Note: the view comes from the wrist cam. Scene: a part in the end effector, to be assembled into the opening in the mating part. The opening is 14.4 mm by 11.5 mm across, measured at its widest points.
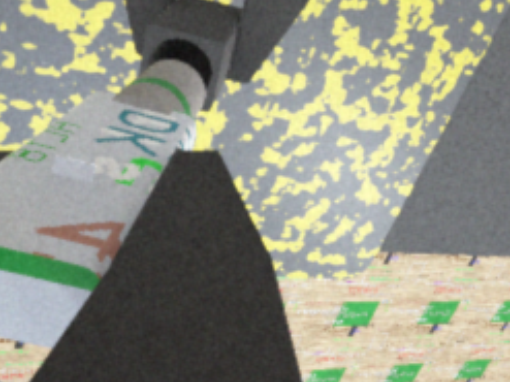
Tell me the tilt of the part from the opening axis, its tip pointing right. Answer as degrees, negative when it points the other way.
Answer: -2.1
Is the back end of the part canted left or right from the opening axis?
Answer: right
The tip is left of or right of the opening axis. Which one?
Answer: right
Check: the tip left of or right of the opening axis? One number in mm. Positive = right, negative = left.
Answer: 1.8
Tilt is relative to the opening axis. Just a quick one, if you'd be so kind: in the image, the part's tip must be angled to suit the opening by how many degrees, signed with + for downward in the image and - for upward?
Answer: -6.6°
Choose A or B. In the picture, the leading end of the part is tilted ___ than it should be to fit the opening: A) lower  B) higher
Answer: A
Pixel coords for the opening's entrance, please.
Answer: [179, 69]
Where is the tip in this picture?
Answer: [172, 91]
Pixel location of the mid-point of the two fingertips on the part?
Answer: [108, 166]
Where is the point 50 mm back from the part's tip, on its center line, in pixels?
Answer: [68, 210]
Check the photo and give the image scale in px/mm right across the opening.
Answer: 4.5
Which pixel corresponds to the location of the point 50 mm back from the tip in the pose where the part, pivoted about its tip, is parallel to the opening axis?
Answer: [61, 252]
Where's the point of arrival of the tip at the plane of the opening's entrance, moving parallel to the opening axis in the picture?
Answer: [187, 69]
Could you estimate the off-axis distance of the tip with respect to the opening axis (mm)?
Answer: 1.8 mm
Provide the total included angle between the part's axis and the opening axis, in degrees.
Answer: 6.9 degrees
